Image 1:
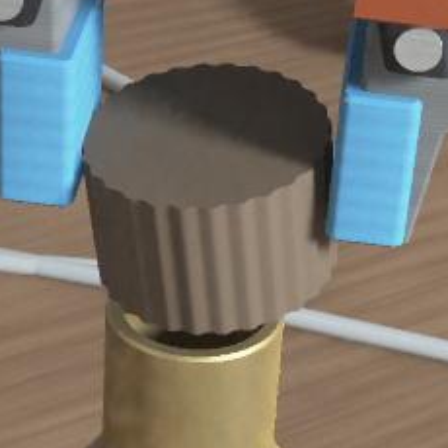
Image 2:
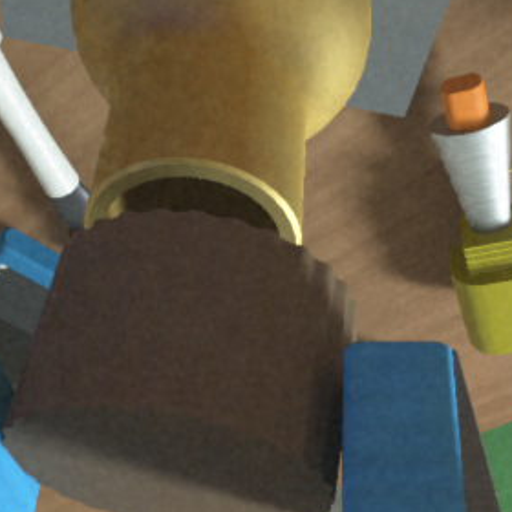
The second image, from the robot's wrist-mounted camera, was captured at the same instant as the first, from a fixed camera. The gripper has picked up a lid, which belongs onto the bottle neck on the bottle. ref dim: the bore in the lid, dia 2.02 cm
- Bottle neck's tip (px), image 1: [195, 307]
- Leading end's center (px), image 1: [218, 255]
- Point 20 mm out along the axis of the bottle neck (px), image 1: [204, 149]
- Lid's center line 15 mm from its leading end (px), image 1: [207, 142]
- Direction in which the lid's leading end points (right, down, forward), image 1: [0.03, 0.78, 0.63]
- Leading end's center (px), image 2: [209, 302]
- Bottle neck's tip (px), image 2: [193, 241]
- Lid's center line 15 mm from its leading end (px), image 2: [173, 463]
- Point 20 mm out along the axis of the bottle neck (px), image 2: [167, 430]
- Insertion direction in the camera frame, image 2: [0.01, -0.80, 0.59]
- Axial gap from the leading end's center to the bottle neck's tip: 0.0071 m
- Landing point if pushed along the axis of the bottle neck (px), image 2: [216, 242]
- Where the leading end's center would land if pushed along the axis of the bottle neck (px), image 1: [214, 309]

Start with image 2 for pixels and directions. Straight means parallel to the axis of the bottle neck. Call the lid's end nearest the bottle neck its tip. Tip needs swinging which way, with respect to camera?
Away from the camera.
